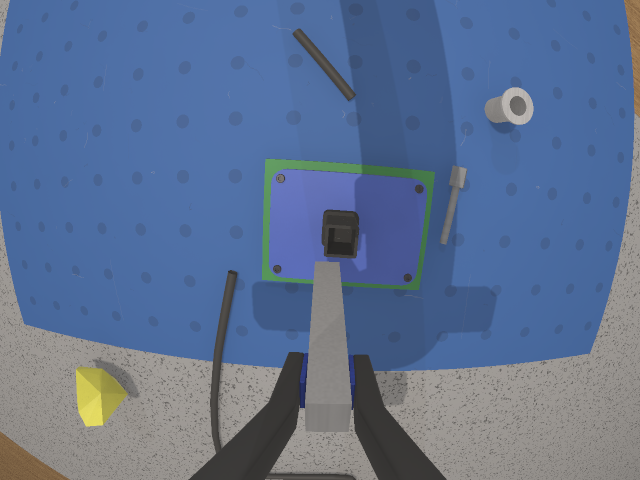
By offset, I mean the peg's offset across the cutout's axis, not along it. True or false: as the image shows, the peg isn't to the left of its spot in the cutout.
False
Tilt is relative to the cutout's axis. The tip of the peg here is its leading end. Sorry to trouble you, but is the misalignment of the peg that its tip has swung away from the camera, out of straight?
No
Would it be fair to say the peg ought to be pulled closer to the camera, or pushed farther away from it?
pulled
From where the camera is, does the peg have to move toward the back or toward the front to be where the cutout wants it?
front
